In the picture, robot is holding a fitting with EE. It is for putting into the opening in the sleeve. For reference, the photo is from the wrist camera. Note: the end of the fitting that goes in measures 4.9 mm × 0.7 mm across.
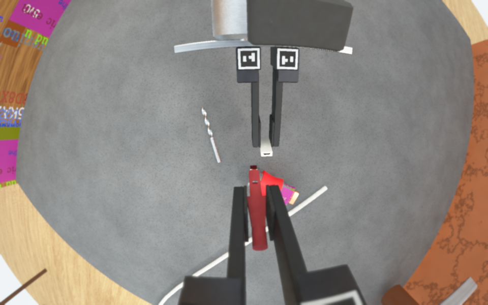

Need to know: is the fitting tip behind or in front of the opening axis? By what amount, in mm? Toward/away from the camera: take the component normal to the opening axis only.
13.1 mm in front

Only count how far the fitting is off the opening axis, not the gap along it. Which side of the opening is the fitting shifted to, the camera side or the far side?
The camera side, 13.1 mm.

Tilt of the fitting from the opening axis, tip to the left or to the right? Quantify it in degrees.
0°

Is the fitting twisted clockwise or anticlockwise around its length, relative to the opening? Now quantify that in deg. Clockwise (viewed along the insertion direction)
Unclear from this view: probably between 22° clockwise and 30° anticlockwise. A closer look or another angle would help.

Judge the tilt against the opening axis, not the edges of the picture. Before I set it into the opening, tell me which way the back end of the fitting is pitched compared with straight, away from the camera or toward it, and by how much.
Toward the camera by 4°

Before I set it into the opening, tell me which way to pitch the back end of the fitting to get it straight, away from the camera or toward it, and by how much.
Away from the camera by 4°

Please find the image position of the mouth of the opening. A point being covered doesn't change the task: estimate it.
(266, 154)

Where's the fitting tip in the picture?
(253, 165)

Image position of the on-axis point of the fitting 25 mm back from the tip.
(255, 189)

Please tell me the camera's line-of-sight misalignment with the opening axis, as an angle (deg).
36

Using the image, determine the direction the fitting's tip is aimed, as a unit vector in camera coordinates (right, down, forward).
[-0.01, -0.51, 0.86]

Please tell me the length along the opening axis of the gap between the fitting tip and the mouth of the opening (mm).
29.5

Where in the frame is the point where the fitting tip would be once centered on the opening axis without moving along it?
(271, 176)

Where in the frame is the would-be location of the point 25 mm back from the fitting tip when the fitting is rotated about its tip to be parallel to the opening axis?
(255, 191)

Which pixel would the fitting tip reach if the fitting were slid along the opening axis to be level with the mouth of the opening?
(251, 143)

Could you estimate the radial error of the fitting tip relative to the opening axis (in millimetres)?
17.5
